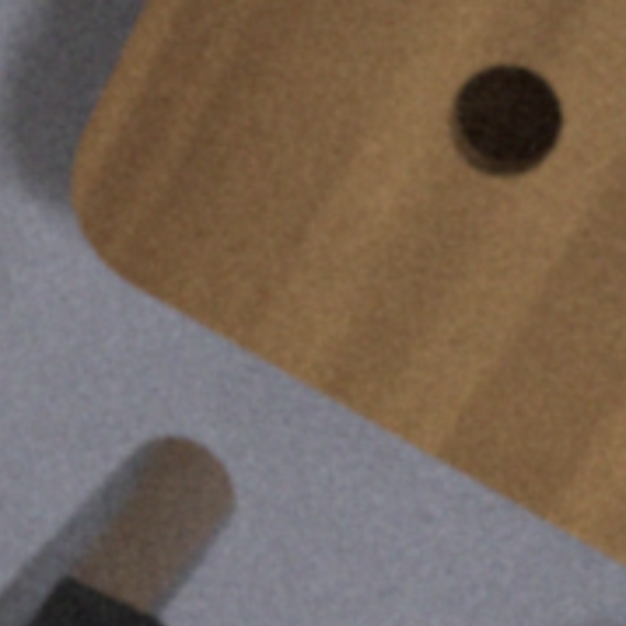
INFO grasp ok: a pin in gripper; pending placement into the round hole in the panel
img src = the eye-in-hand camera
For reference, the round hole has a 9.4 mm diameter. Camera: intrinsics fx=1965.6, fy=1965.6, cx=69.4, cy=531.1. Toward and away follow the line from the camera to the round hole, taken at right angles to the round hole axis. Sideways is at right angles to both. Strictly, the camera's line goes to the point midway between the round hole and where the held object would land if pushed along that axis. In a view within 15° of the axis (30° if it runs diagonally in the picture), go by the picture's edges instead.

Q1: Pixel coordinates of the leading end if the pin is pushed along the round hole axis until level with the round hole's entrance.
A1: (291, 322)

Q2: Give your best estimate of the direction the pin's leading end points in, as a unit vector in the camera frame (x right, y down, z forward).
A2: [0.36, -0.39, 0.85]

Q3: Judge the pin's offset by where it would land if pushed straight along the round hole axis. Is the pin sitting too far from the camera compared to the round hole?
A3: Yes

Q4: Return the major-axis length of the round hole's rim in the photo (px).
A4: 116 px

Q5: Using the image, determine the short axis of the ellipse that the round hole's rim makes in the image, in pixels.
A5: 111 px

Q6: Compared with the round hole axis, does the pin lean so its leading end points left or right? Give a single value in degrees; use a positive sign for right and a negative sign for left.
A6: 3.5

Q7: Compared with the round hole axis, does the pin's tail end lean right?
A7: no

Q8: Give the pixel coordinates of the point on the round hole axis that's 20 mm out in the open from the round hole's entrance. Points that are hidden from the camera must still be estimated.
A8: (481, 170)

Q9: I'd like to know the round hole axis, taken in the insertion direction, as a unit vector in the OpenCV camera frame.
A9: [0.28, -0.37, 0.89]

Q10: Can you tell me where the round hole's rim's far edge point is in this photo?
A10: (475, 170)

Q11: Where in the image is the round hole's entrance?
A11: (505, 121)

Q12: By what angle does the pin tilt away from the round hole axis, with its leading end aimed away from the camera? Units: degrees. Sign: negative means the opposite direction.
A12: -4.1

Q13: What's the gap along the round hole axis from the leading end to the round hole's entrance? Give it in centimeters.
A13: Hard to tell when looking along the axis: probably 3.50 to 5.30 cm. A look from the side would settle it.

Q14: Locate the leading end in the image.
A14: (176, 494)

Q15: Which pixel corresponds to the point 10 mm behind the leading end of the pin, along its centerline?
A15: (127, 552)
